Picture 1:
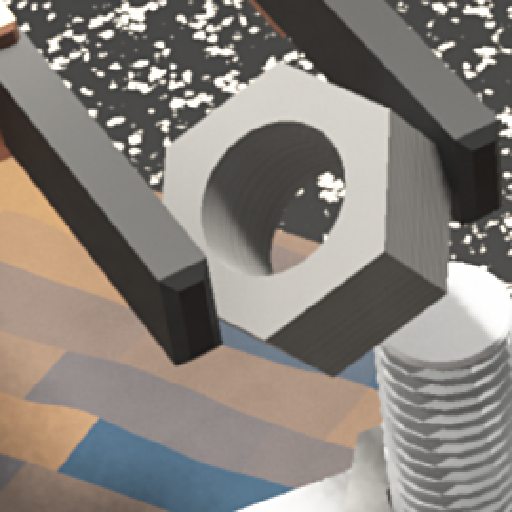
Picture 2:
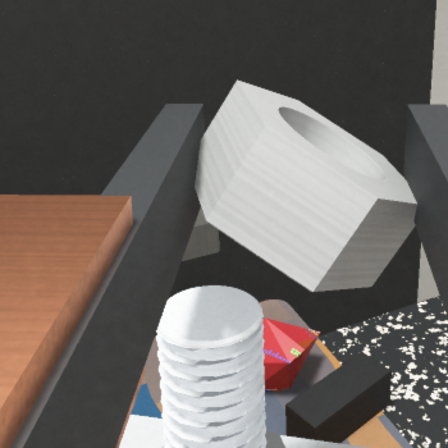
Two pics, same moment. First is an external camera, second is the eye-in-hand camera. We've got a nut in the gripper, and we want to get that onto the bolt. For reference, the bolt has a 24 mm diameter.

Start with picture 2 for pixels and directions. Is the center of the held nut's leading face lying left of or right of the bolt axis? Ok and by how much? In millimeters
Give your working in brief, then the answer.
Leading end at (277, 225), bolt at (209, 311)
Gap along the axis ≈ 22.4 mm
Pushed straight on, it lands at (278, 322)
Its miss has a component of 68.3 px right
Scale that way ≈ 4.69 px/mm
Offset = 68.3 / 4.69 = 14.6 mm
Final answer: Right, 14.6 mm
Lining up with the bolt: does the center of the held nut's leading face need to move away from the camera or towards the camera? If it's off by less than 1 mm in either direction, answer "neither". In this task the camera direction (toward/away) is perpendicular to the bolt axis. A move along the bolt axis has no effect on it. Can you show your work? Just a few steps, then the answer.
Picture 2: leading end at (277, 225), bolt at (209, 311)
Picture 1: leading end at (340, 242), bolt at (443, 311)
Let g be the gap along the axis, d the offset away from picture 2's camera, and s the offset to the right in picture 2
s ≈ 14.5 mm
In picture 2 it looks 15.7 mm out along the axis: 0.85 g + 0.53 d - 0.03 s = 15.7
In picture 1 it looks 12.0 mm out along the axis: 0.67 g - 0.61 d - 0.42 s = 12.0
Solving: g = 22.2 mm, d = -5.2 mm
Final answer: Away
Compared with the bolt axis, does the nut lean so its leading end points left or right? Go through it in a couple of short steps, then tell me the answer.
Leading end at (277, 225)
20 mm back along its center line: (331, 143)
If it were straight, that would be at (276, 130)
The difference has a component of 55.1 px right
At about 5.17 px/mm, that's 55.1 / 5.17 = 10.7 mm
Its rear end leans asin(10.7 / 20) = 32° that way, so its leading end points left
Final answer: Left
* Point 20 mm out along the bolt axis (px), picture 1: (436, 227)
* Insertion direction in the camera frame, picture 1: [-0.03, 0.67, 0.74]
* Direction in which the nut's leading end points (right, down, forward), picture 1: [0.36, 0.30, 0.88]
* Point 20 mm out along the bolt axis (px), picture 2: (205, 227)
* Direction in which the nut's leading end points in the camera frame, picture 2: [-0.52, 0.82, 0.22]
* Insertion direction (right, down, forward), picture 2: [0.01, 0.95, 0.31]
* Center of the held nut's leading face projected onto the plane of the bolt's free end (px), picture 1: (351, 336)
